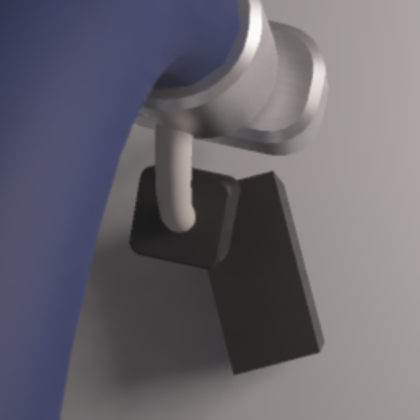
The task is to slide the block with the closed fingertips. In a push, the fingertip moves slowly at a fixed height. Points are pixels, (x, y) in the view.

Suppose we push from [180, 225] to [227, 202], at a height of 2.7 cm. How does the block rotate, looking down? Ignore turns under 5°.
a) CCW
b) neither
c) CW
c
